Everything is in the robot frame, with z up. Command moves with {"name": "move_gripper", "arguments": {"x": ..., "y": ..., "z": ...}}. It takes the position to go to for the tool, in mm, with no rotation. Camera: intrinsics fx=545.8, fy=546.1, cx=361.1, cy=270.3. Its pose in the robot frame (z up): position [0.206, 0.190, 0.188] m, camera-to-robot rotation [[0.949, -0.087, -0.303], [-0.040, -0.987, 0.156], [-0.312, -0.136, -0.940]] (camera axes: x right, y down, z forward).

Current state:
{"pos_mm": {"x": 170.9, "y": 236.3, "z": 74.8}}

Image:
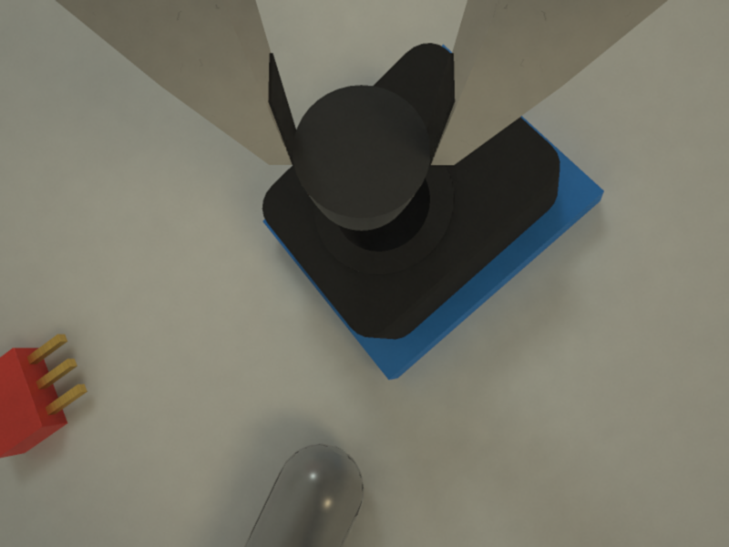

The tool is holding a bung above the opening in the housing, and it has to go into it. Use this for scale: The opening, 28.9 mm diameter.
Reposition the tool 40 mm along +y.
{"name": "move_gripper", "arguments": {"x": 170.9, "y": 276.3, "z": 74.8}}
